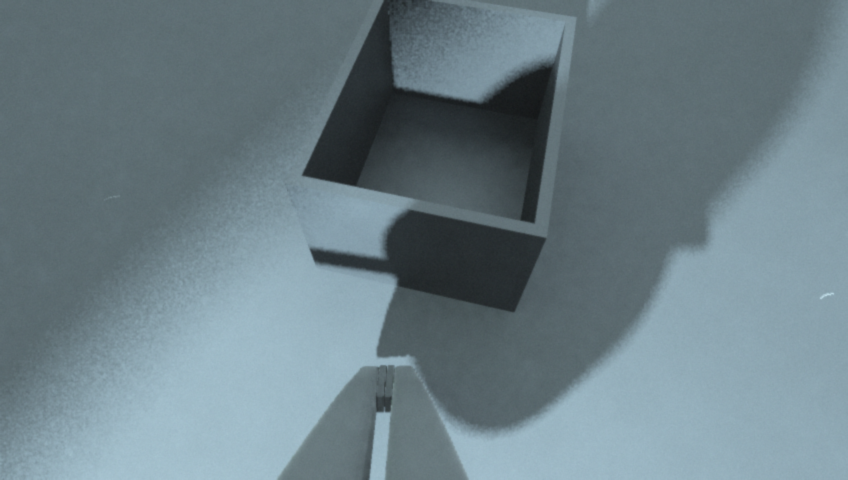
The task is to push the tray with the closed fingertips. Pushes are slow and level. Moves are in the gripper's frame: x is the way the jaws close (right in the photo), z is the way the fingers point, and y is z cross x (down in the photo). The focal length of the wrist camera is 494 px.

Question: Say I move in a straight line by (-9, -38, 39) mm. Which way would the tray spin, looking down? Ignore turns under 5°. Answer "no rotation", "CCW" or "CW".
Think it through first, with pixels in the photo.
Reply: The push goes from (387, 372) to (367, 238).
In the photo, it goes mostly up.
The center of mass is at (444, 153). Projected to the push's height, it's at (442, 174).
The push's line passes left of the center of mass.
Pushing up, left of the center of mass, turns it clockwise.
Answer: CW
